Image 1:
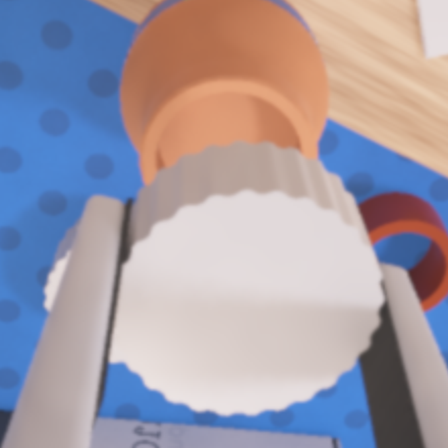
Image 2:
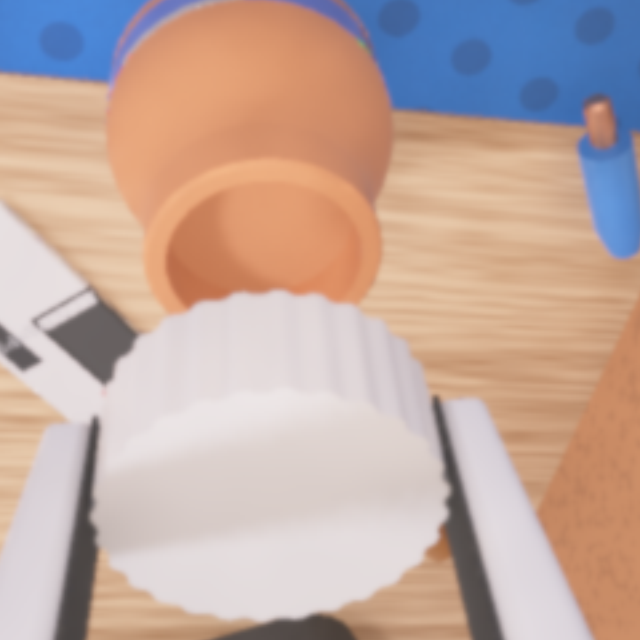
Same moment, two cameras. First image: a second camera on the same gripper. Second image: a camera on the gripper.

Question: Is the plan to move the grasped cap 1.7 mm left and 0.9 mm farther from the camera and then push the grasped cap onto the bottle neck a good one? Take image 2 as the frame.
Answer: Not yet. That move goes the wrong way. Shift the grasped cap 1.7 mm right and 0.9 mm farther from the camera. Then push it straight on.
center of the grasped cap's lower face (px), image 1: (242, 250)
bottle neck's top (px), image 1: (229, 159)
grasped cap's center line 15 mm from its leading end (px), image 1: (249, 305)
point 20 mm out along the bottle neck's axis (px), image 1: (232, 208)
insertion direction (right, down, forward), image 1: [-0.10, -0.36, 0.93]
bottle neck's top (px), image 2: (264, 261)
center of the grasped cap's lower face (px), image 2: (267, 414)
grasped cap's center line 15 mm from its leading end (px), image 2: (272, 508)
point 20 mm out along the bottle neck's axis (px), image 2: (274, 353)
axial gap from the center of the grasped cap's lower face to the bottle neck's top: 32.0 mm
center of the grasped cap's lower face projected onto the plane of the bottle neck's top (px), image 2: (253, 258)
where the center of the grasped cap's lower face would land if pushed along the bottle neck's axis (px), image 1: (236, 165)
